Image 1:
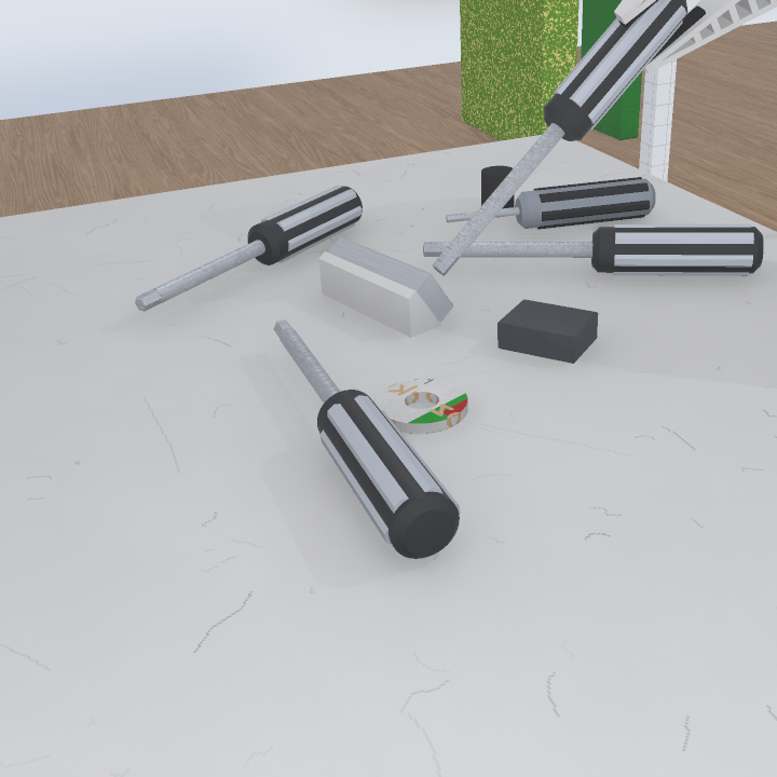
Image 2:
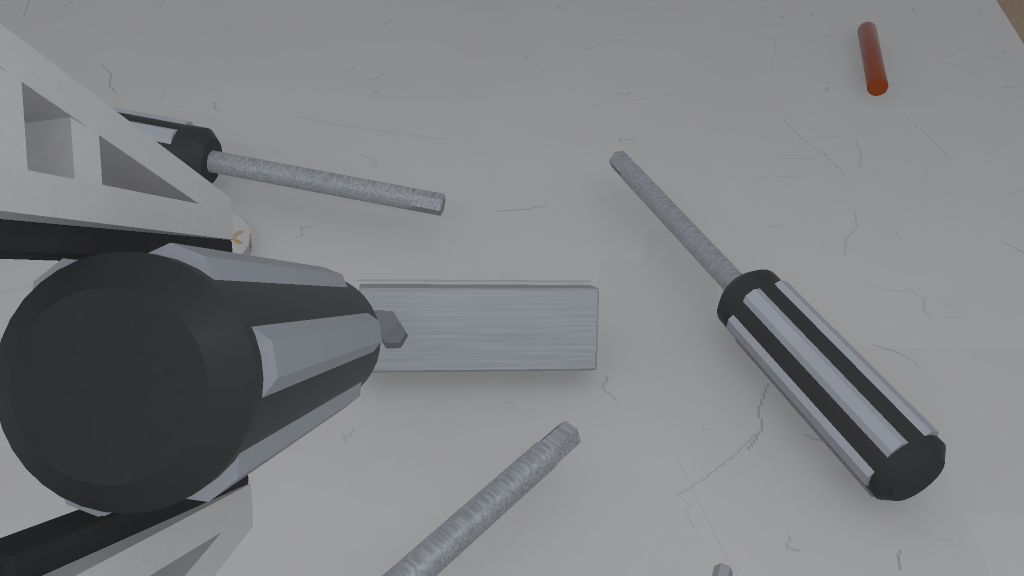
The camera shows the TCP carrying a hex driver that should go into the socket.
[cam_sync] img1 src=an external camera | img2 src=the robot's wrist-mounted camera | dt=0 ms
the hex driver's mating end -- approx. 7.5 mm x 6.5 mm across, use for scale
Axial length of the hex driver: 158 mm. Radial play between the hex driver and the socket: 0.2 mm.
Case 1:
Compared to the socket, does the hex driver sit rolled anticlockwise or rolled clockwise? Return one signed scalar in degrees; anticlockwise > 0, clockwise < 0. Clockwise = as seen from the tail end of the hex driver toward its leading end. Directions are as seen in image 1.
+1
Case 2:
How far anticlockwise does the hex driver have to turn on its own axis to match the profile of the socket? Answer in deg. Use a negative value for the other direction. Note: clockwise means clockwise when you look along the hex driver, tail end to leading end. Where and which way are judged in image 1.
-1
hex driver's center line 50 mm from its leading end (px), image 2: [351, 331]
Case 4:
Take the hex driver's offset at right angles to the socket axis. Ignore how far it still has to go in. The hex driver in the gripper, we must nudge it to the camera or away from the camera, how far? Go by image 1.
Away from the camera, 4.3 mm.
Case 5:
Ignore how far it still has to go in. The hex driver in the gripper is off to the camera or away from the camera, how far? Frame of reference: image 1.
To the camera, 4.3 mm.
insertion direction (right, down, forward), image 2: [-0.15, -0.12, 0.98]
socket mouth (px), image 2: [393, 335]
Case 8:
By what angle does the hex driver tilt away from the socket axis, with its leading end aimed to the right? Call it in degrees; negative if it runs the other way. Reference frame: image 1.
-1
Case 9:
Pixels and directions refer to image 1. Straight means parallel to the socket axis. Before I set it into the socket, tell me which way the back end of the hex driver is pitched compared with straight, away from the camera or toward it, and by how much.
Toward the camera by 11°
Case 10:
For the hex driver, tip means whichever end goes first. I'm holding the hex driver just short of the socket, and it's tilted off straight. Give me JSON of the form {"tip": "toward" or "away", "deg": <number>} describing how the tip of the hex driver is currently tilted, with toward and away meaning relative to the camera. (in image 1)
{"tip": "away", "deg": 11}
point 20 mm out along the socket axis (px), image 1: [458, 252]
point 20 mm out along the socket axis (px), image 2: [394, 348]
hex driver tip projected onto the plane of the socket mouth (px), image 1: [429, 281]
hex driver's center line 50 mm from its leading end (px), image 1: [511, 183]
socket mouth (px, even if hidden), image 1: [430, 285]
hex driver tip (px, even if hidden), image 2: [386, 323]
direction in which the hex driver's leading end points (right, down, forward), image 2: [-0.01, 0.00, 1.00]
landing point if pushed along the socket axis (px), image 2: [385, 320]
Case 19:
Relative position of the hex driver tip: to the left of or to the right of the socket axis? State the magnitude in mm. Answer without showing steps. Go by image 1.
left, 1.8 mm
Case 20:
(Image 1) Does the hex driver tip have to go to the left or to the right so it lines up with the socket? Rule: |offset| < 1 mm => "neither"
right
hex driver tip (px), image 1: [437, 270]
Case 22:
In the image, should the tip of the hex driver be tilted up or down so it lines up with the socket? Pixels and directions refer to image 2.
up
